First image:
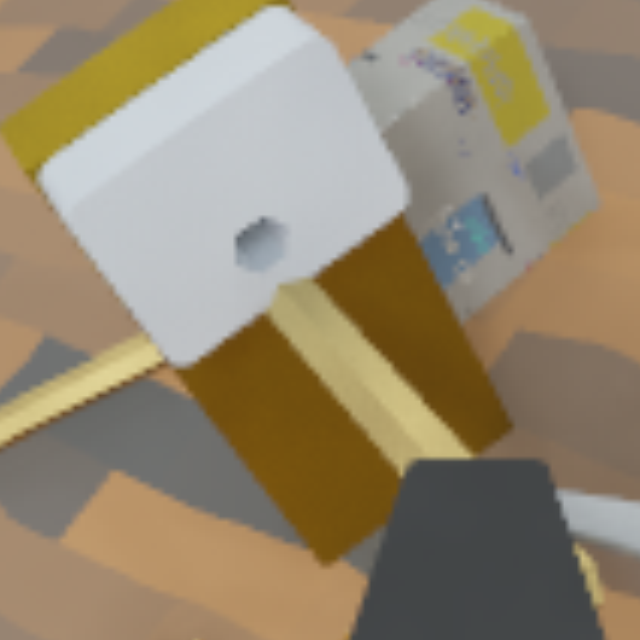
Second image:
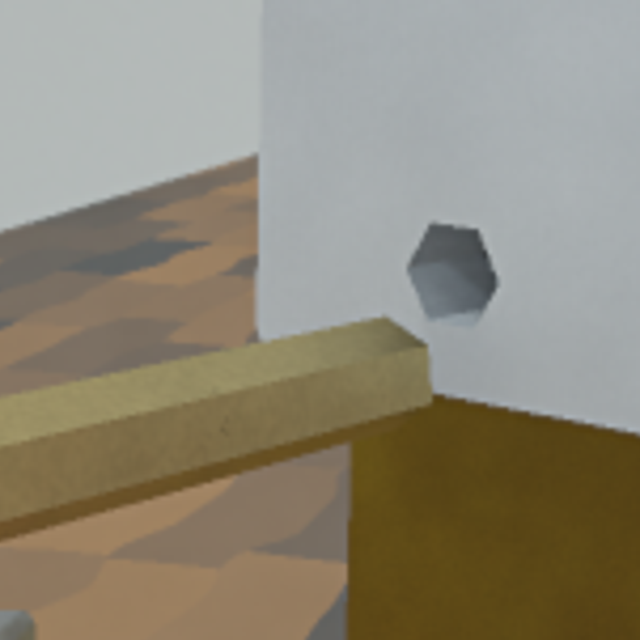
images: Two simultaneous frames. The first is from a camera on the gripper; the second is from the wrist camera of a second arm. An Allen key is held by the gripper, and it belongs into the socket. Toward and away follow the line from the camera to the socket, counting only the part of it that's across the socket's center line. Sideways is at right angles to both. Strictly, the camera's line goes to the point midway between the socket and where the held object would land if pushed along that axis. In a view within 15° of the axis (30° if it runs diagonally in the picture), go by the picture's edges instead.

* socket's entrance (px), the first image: [261, 245]
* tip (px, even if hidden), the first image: [293, 301]
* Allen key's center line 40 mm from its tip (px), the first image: [424, 450]
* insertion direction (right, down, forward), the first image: [-0.50, -0.58, 0.64]
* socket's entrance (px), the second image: [452, 275]
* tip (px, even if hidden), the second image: [394, 371]
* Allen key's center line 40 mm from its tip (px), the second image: [23, 464]
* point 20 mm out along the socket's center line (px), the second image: [294, 306]
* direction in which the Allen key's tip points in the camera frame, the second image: [0.54, -0.14, 0.83]
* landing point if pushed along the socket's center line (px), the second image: [439, 360]
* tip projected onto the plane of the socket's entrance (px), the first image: [277, 282]

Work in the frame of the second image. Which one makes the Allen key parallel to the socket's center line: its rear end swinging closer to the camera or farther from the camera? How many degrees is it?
0°

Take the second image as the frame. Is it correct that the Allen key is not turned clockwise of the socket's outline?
No

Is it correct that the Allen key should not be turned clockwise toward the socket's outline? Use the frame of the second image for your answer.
Yes

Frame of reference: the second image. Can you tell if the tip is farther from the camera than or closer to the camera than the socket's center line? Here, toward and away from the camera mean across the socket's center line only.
farther

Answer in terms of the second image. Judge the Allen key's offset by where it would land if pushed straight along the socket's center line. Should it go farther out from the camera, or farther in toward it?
Farther in toward the camera, 3.3 mm.

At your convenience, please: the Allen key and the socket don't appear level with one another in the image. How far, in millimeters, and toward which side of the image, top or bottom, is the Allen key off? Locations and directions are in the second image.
Toward the bottom, 6.7 mm

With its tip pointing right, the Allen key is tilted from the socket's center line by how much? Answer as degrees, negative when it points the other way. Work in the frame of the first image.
0
